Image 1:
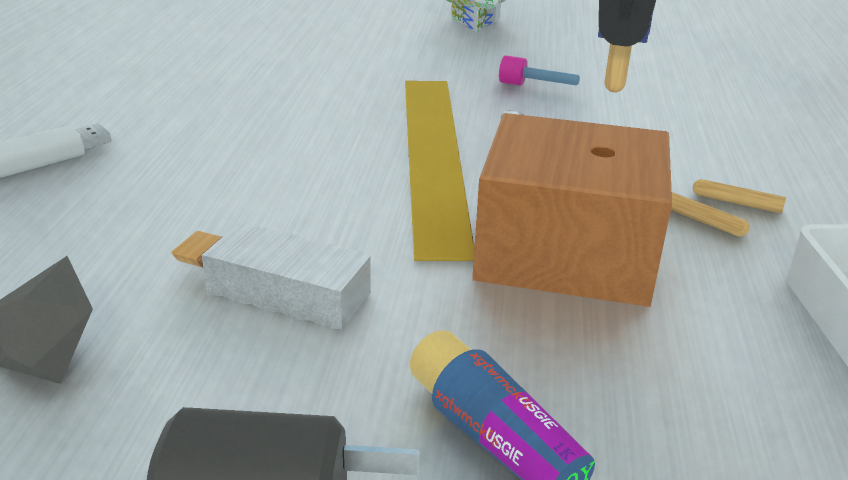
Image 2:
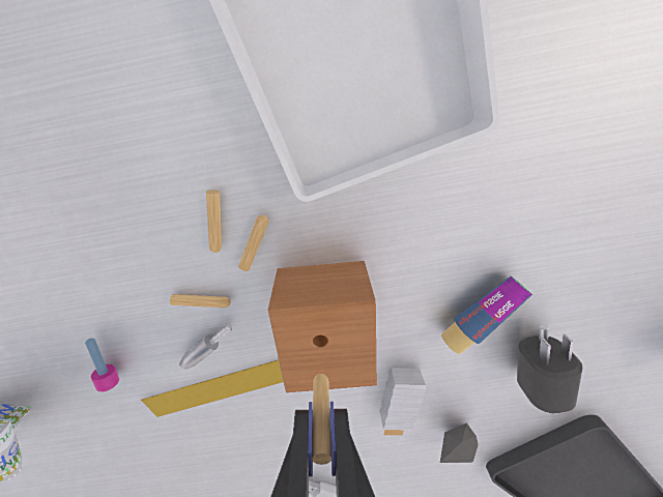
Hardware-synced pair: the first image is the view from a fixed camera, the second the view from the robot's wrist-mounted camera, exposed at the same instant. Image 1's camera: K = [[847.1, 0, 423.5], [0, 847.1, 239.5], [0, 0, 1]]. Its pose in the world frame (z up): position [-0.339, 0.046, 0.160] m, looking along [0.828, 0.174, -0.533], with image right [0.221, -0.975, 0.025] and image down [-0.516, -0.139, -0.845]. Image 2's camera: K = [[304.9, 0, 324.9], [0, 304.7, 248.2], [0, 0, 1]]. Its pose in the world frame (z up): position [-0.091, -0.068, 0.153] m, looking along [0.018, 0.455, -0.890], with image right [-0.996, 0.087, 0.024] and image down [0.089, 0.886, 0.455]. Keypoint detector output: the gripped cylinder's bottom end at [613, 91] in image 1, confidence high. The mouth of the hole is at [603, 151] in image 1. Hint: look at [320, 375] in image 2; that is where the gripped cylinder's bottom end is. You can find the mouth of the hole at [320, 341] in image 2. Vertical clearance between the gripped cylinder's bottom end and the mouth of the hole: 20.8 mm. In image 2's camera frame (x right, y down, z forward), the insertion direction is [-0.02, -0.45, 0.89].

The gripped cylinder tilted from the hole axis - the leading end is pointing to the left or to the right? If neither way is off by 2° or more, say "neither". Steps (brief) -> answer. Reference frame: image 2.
Leading end at [320, 375]
30 mm back along its center line: [321, 446]
If it were straight, that would be at [321, 446]
The difference has a component of 0.1 px to the left
At about 2.88 px/mm, that's 0.1 / 2.88 = 0.0 mm
Its back end leans asin(0.0 / 30) = 0° that way
Final answer: neither
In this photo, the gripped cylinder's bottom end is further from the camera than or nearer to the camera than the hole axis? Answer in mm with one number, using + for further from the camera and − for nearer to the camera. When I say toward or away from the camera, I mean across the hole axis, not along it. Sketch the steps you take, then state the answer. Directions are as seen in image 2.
Image 2: leading end at [320, 375], hole at [320, 341]
Image 1: leading end at [613, 91], hole at [603, 151]
Let g be the gap along the axis, d the offset away from image 2's camera, and s the offset to the right in image 2
s ≈ 0.0 mm
In image 2 it looks 14.2 mm out along the axis: 0.69 g + 0.72 d = 14.2
In image 1 it looks 0.4 mm across the axis (right is positive): -1.0 d - 0.07 s = 0.4
Solving: g = 21.0 mm, d = -0.4 mm
Final answer: -0.4
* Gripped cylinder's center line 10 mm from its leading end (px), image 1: [618, 60]
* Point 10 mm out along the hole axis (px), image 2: [320, 357]
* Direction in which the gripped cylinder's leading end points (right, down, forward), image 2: [-0.02, -0.45, 0.89]
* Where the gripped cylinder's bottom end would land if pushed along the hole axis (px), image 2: [320, 341]
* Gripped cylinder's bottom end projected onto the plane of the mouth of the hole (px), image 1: [604, 151]
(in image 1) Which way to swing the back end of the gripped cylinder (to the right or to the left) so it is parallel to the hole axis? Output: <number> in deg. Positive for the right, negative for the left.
0
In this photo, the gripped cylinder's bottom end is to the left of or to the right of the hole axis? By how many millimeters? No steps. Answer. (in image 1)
0.4 mm right
